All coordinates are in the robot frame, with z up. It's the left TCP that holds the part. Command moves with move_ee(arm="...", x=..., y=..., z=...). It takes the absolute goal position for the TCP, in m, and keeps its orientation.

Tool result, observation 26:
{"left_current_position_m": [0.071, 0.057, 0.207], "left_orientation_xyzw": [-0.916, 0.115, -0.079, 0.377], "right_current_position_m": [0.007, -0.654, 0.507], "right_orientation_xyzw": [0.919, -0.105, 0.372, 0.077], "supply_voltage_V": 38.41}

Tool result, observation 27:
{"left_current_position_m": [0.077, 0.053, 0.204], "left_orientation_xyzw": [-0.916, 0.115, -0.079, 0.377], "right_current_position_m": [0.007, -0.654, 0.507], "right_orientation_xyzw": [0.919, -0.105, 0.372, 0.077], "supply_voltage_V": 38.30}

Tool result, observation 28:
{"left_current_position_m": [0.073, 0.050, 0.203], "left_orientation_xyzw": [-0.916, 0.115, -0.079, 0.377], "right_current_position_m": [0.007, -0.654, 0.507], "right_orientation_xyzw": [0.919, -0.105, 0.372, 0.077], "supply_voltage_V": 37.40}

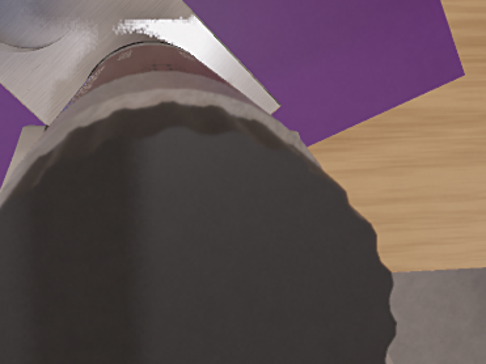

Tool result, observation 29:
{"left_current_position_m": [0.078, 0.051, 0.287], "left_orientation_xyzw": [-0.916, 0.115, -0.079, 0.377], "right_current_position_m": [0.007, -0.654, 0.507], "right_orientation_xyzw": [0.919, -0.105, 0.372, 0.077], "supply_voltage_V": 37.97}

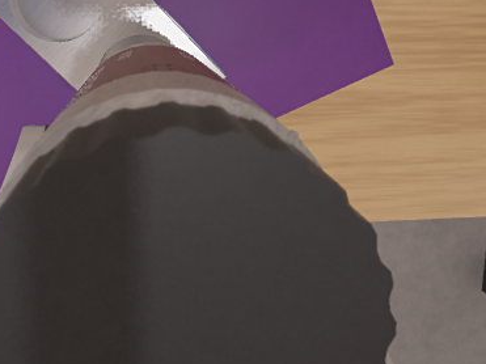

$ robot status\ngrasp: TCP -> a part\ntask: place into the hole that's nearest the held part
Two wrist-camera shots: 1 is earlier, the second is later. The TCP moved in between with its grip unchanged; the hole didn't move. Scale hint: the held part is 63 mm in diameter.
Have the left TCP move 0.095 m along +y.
move_ee(arm="left", x=0.078, y=0.146, z=0.287)
